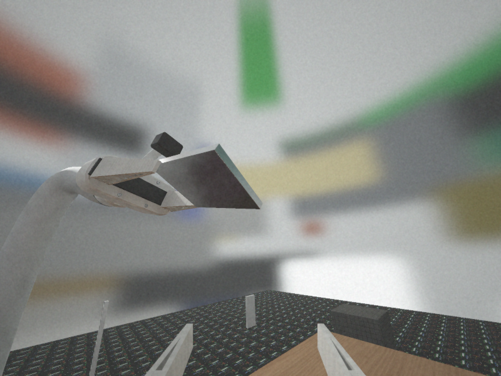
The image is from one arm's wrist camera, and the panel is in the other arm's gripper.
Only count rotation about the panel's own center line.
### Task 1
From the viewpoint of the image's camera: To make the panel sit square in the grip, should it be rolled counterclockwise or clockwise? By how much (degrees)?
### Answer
counterclockwise, 13 degrees
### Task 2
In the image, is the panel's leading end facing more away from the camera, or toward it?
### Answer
toward
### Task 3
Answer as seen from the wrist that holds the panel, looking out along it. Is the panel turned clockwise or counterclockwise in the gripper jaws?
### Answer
counterclockwise
